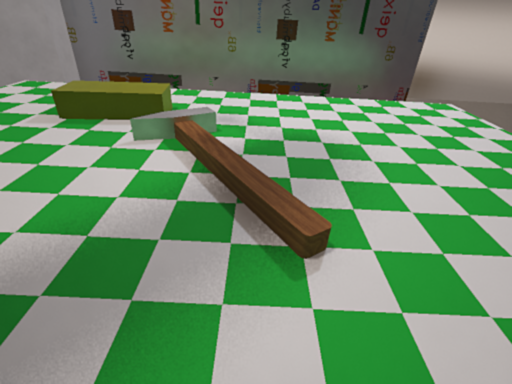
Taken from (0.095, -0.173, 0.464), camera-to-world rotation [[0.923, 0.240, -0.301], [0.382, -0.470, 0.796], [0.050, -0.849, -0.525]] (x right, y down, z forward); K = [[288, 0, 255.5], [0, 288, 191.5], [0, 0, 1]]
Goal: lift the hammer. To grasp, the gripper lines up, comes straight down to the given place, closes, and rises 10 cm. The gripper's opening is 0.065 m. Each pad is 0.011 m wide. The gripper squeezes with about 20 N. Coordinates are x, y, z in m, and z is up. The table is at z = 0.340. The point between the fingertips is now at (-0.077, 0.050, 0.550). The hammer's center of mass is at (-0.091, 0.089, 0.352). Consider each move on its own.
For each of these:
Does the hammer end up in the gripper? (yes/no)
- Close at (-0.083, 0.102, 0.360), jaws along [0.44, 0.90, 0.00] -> no
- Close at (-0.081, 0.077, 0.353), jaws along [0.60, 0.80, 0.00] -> yes
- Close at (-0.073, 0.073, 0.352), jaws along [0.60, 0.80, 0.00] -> yes
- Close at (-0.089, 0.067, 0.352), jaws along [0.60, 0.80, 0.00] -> yes
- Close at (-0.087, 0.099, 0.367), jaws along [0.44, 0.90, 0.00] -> no
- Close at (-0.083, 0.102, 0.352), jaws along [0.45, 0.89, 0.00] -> yes
